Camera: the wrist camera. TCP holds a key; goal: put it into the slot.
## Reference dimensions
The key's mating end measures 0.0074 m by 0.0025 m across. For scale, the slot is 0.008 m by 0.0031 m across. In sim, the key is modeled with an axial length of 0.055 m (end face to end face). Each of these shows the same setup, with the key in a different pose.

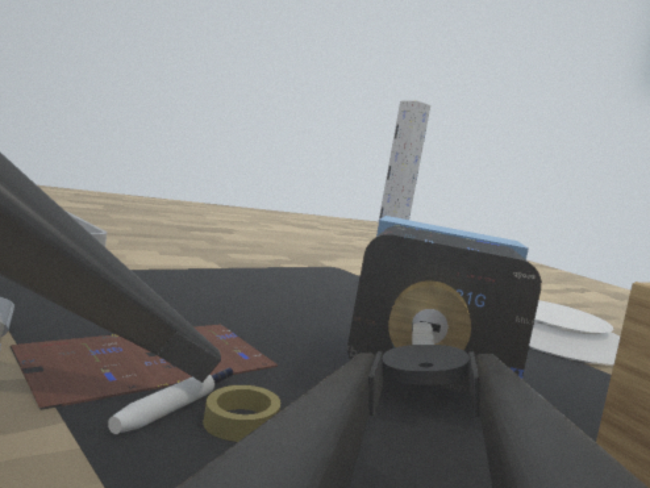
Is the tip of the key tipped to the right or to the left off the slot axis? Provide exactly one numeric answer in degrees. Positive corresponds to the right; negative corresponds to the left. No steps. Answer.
-2
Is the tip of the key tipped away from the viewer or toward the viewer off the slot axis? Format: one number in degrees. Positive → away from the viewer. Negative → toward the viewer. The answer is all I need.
3

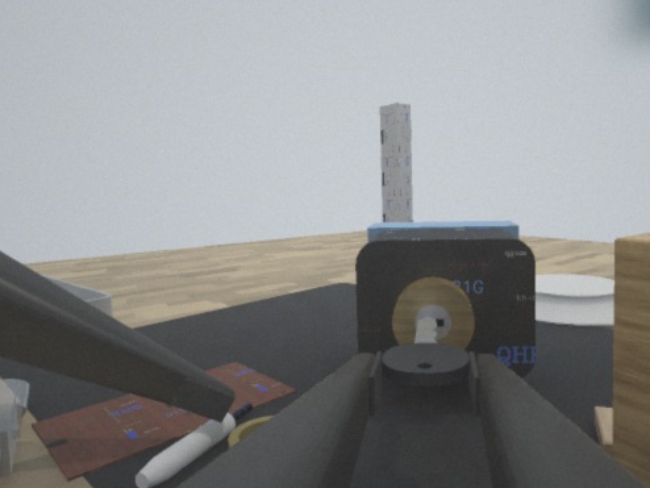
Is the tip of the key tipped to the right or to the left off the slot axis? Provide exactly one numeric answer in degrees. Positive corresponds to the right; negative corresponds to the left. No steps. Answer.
0
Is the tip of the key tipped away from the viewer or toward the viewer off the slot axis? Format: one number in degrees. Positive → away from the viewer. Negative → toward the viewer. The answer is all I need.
0

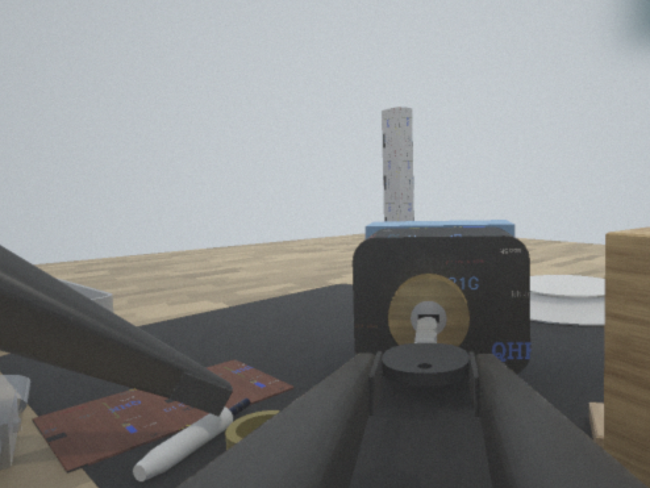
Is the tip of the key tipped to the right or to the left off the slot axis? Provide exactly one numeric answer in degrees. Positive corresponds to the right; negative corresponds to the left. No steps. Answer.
0
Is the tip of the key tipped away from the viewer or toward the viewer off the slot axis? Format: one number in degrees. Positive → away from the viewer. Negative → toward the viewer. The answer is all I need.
0

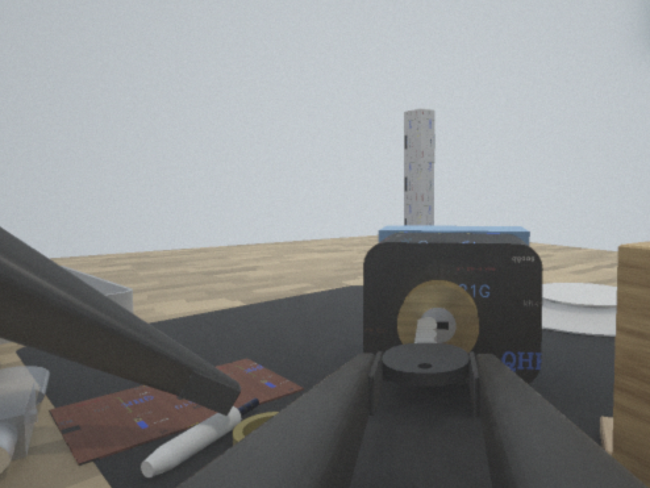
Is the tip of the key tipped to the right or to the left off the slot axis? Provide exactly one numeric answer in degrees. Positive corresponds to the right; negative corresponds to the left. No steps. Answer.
-3

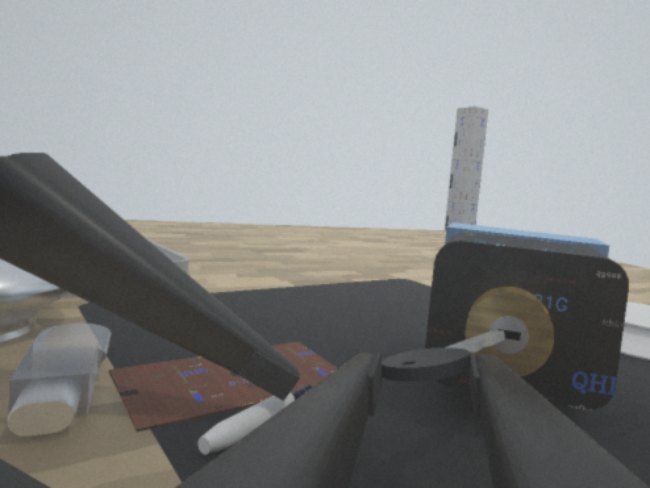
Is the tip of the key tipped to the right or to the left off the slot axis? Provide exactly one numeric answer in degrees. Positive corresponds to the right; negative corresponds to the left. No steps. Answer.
29
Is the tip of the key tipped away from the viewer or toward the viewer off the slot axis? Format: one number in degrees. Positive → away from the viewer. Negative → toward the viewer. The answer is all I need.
3

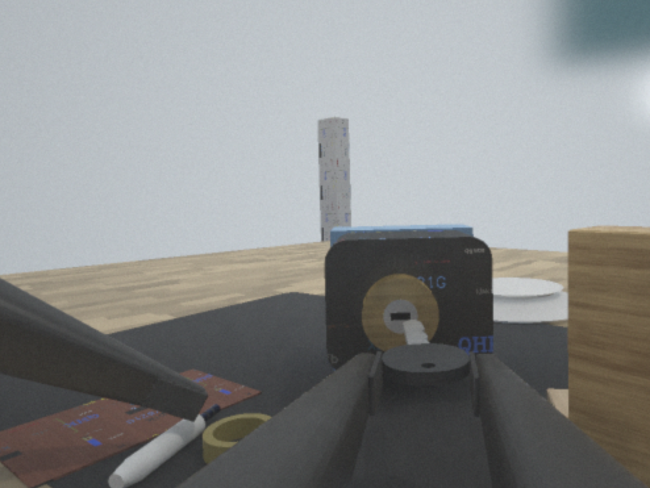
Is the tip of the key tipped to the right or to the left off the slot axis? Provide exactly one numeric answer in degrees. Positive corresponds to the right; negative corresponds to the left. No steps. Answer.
0
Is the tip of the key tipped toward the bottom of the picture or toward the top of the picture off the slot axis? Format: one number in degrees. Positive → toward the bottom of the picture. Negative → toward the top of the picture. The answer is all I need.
0

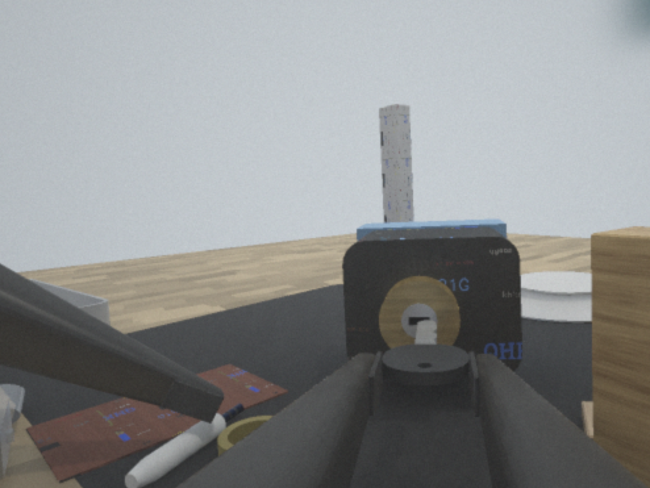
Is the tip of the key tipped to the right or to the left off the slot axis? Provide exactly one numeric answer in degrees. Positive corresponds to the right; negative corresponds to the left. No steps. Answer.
0
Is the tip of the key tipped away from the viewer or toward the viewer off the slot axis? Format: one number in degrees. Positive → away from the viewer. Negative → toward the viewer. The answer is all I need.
2

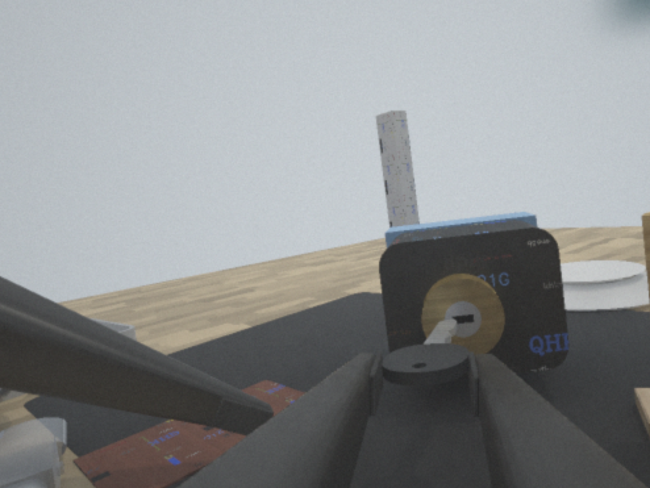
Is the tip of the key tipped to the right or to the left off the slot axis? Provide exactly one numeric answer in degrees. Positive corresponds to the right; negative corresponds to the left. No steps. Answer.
11
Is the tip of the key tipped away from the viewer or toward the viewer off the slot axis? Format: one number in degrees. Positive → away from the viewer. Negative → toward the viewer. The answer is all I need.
2
